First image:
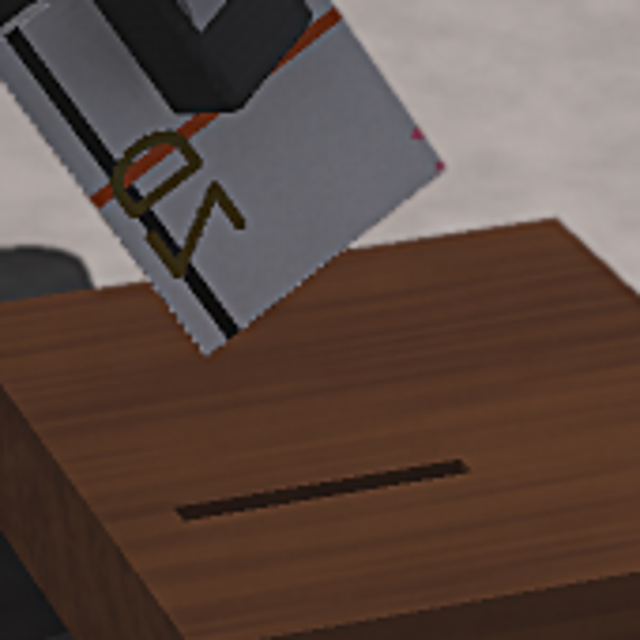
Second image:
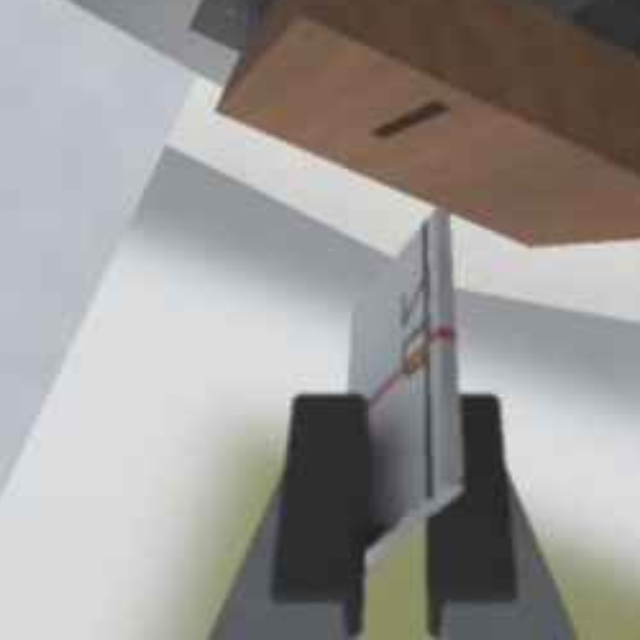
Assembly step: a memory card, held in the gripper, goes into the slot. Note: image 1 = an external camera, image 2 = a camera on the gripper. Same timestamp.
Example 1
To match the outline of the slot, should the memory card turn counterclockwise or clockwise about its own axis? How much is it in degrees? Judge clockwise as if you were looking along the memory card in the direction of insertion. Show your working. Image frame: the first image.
Across its leading end, its midline runs from (203, 353) to (443, 165)
Matched to the slot, that would run from (203, 353) to (443, 166)
So it's rolled about 0°
Answer: 0°
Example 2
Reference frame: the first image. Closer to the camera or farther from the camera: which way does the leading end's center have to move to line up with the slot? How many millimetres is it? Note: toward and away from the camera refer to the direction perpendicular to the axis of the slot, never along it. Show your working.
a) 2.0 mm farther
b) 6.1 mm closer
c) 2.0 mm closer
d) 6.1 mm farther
The first image: leading end at (323, 259), slot at (324, 489)
The second image: leading end at (398, 263), slot at (406, 121)
Let g be the gap along the axis, d the offset away from the first image's camera, and s the offset to the right in the first image
s ≈ -0.1 mm
In the first image it looks 18.1 mm out along the axis: 0.89 g + 0.46 d = 18.1
In the second image it looks 4.9 mm across the axis (right is positive): 0.79 d - 0.62 s = 4.9
Solving: g = 17.2 mm, d = 6.1 mm
Answer: b
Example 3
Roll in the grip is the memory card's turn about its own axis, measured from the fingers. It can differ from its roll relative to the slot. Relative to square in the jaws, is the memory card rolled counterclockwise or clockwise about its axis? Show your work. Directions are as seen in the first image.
Across its leading end, its midline runs from (203, 353) to (443, 165)
Square in the fingers, that would run from (239, 366) to (405, 155)
So it's rolled about 27° clockwise
Answer: Clockwise
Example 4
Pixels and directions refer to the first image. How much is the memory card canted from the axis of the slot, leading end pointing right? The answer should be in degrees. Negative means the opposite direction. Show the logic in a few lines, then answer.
Leading end at (323, 259)
10 mm back along its center line: (257, 166)
If it were straight, that would be at (324, 142)
The difference has a component of 67.1 px left
At about 12.89 px/mm, that's 67.1 / 12.89 = 5.2 mm
Its back end leans asin(5.2 / 10) = 31° that way, so its leading end points right
Answer: +31
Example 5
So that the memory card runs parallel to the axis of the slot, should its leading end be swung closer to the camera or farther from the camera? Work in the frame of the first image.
Closer
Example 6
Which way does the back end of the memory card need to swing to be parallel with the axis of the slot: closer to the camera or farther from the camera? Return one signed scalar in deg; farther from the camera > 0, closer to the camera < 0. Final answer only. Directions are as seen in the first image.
+8
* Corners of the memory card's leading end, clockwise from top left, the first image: (199, 349), (438, 161), (448, 169), (207, 357)
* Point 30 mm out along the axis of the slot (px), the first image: (325, 139)
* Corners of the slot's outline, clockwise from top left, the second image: (368, 132), (435, 100), (453, 108), (383, 139)
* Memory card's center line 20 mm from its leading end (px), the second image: (396, 416)
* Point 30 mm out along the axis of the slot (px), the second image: (327, 350)
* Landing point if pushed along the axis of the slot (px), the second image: (437, 140)
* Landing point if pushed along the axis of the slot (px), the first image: (322, 454)
